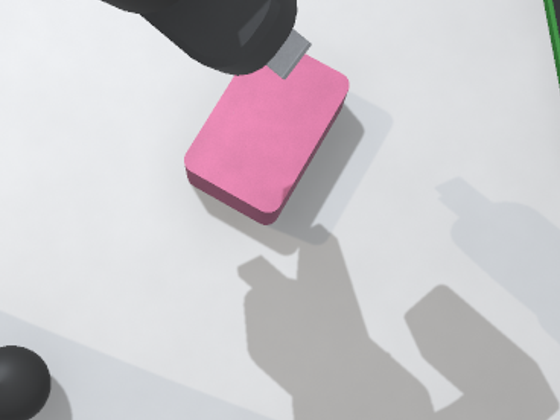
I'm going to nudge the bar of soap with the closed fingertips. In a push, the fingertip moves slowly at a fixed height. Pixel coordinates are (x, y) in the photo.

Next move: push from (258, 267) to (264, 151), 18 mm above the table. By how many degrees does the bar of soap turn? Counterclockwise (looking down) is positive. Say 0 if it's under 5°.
0
